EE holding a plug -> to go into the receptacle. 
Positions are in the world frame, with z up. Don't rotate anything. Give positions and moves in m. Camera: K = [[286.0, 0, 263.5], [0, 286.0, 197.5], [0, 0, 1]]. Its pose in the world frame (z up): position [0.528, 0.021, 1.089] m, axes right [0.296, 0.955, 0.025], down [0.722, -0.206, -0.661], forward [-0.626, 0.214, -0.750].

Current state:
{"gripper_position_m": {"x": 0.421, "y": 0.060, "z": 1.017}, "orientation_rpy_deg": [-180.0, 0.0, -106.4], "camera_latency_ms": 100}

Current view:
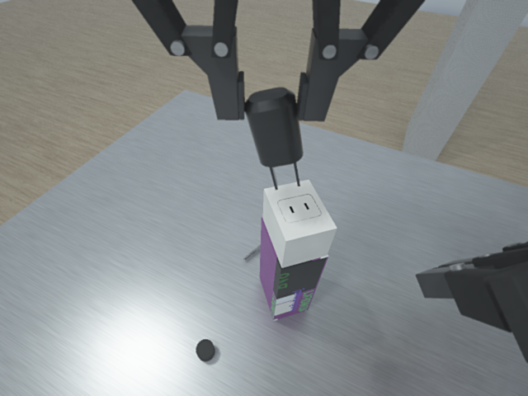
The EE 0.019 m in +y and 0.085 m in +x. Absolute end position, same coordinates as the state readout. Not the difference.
{"x": 0.506, "y": 0.079, "z": 1.017}
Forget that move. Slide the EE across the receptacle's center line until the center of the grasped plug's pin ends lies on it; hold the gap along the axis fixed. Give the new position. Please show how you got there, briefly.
Now at {"x": 0.421, "y": 0.060, "z": 1.017}
Move by {"x": -0.025, "y": 0.025, "z": 0.000}
x: 0.421 - 0.025 = 0.396
y: 0.060 + 0.025 = 0.085
z: 1.017 + 0.000 = 1.017
Answer: {"x": 0.396, "y": 0.085, "z": 1.017}
